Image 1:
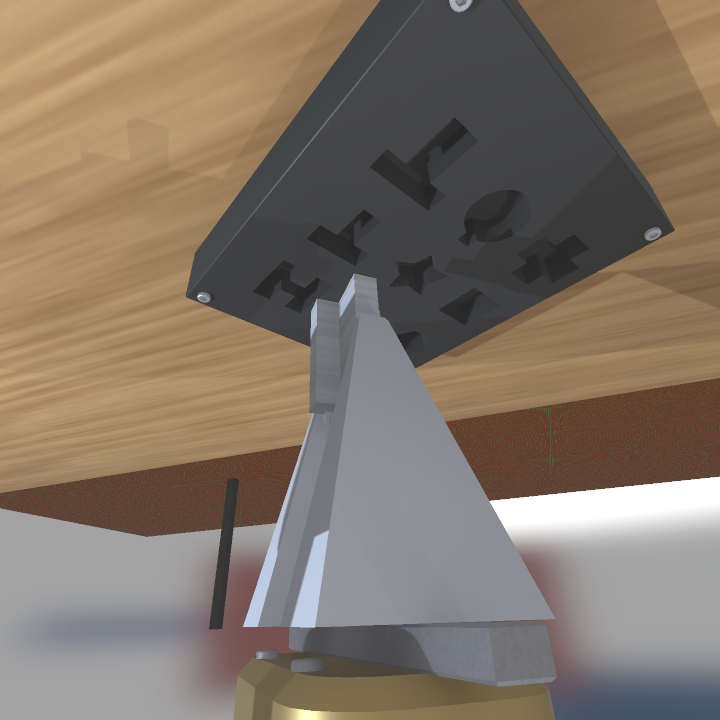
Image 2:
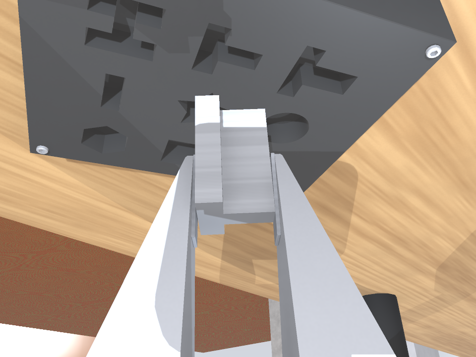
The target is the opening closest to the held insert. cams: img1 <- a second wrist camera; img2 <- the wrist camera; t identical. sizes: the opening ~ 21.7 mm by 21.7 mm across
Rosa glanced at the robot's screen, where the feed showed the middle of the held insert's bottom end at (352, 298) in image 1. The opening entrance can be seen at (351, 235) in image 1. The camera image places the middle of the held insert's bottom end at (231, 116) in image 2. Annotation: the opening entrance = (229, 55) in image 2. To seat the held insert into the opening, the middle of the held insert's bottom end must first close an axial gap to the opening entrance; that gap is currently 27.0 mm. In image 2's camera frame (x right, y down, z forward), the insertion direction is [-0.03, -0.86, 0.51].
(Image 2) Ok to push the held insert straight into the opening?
No. Turn the held insert 20 degrees clockwise, as seen from its rear end. Then guide it straight in.
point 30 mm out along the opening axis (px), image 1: (353, 305)
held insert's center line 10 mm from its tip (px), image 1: (354, 324)
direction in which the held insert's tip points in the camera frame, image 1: [-0.04, -0.85, 0.52]
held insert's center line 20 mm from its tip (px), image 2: (233, 171)
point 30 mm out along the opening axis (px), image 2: (231, 124)
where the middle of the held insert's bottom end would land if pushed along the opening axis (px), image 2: (229, 55)
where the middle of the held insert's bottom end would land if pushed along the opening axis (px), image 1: (351, 235)
